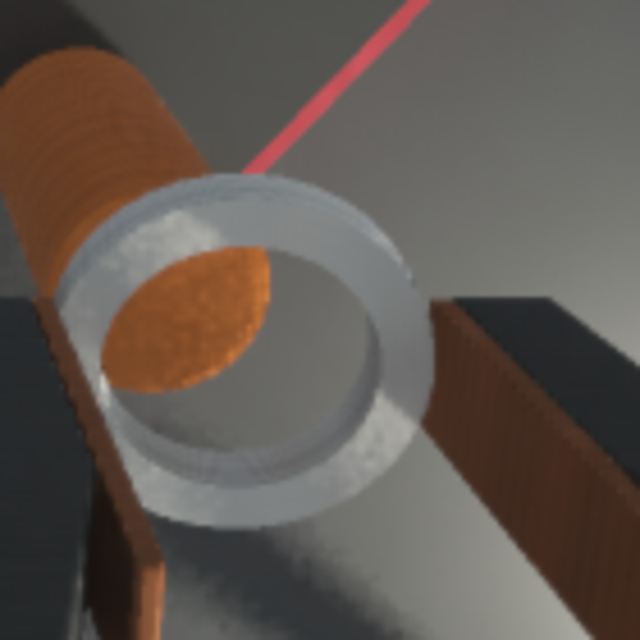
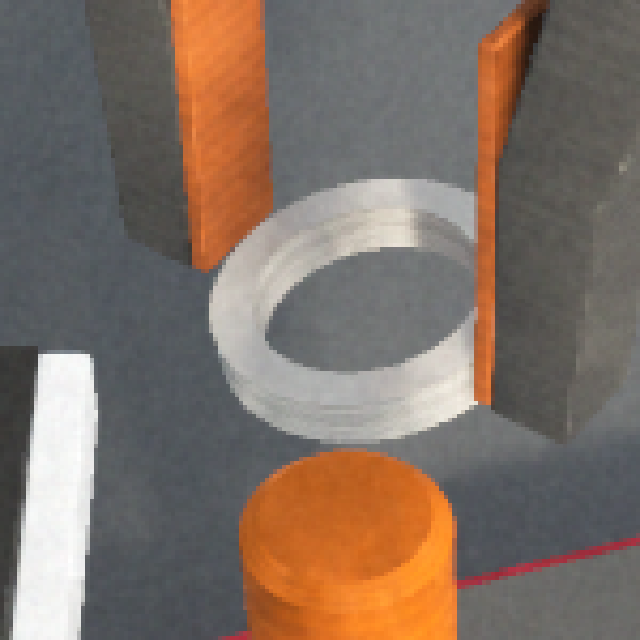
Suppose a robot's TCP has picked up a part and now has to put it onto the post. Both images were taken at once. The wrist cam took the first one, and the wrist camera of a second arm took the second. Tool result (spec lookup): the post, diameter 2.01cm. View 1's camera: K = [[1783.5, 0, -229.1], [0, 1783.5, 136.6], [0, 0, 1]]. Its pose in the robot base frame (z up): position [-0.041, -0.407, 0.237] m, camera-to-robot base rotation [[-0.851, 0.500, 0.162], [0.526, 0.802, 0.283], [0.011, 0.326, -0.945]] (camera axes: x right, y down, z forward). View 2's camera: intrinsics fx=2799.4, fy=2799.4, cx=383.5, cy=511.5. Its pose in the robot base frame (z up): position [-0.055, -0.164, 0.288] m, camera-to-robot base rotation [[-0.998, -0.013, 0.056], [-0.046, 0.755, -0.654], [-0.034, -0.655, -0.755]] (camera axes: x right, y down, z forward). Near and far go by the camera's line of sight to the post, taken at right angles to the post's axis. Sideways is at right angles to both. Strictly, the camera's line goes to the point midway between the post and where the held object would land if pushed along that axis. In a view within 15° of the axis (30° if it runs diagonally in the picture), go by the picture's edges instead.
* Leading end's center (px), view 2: [377, 328]
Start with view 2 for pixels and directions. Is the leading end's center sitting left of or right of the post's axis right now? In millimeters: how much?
3.9 mm right
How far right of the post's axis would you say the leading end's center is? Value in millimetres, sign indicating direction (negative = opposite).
3.9
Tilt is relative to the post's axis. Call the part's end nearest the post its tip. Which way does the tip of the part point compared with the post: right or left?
Right
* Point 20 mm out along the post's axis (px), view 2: [335, 365]
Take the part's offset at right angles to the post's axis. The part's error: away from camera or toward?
Away from the camera.
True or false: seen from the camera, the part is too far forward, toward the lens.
False
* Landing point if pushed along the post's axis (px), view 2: [384, 477]
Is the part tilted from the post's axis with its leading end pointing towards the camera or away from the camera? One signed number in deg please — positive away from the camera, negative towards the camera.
-1
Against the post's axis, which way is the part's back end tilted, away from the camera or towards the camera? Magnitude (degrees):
1° away
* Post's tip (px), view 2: [345, 516]
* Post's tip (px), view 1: [163, 301]
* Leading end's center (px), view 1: [231, 337]
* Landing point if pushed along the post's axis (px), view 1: [173, 239]
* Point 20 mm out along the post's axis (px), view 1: [220, 407]
